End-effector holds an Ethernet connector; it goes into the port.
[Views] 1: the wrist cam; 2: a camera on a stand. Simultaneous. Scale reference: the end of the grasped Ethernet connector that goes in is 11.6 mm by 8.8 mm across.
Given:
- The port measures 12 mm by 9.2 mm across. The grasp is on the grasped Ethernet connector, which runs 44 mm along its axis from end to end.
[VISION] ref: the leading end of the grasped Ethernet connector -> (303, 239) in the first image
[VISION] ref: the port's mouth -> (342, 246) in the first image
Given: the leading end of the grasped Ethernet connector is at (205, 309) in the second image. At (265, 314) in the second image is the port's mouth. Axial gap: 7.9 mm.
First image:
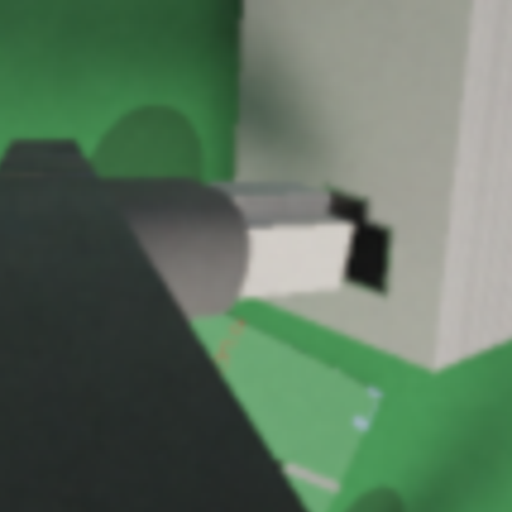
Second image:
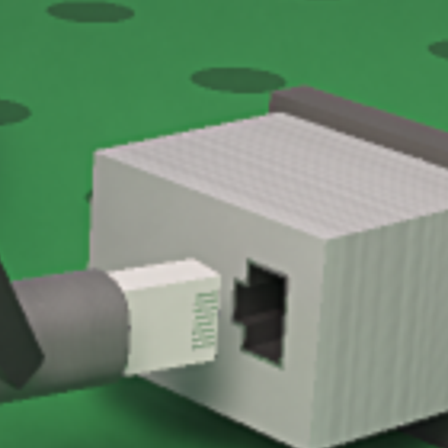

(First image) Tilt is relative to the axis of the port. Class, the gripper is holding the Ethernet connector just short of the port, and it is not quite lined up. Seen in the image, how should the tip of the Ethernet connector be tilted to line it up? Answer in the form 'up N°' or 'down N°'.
up 9°
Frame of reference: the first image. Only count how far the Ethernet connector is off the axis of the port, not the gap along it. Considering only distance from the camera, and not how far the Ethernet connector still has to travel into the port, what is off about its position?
It is too close to the camera
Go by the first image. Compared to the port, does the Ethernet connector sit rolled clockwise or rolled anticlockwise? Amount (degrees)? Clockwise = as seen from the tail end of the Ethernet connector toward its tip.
clockwise, 1°
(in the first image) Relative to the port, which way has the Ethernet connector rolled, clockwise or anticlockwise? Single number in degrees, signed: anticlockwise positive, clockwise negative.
-1
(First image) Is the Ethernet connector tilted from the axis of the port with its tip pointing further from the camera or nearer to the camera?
further
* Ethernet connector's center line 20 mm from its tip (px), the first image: (158, 248)
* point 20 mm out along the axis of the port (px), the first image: (206, 290)
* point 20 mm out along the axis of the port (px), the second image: (150, 344)
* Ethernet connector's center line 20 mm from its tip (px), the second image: (72, 331)
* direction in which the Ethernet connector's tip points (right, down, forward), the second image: [0.89, -0.15, 0.43]
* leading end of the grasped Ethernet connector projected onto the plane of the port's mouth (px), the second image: (249, 297)
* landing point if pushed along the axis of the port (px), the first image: (354, 223)
